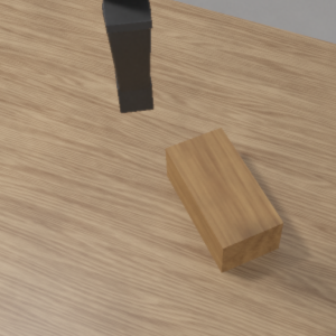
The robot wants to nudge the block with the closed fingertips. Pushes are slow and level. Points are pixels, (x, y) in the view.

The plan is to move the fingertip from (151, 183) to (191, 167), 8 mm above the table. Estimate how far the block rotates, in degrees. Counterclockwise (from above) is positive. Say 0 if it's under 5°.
-23
